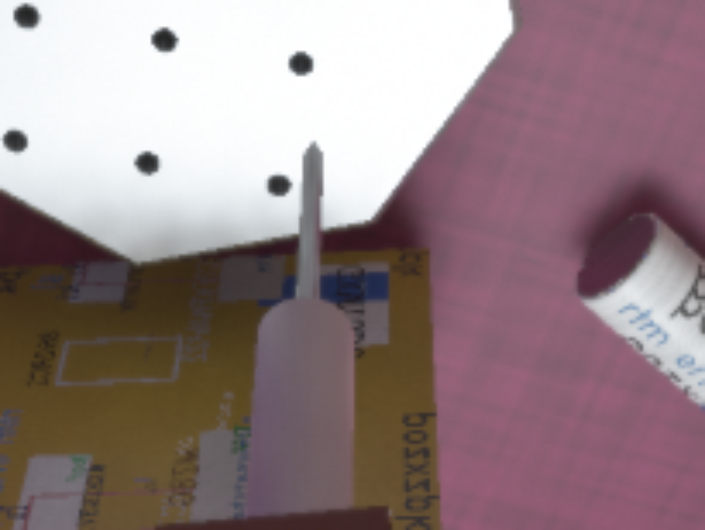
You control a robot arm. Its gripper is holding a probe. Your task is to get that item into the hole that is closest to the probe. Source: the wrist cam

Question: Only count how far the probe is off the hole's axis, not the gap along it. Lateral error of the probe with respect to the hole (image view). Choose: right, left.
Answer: Right
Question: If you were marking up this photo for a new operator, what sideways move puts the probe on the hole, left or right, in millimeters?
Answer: Left, 1.9 mm
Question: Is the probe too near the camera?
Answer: No
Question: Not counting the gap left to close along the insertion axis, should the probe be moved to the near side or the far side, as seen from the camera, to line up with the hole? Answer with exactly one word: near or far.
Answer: near
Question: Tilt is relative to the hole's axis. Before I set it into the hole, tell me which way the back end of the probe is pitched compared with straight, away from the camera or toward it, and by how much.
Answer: Away from the camera by 3°
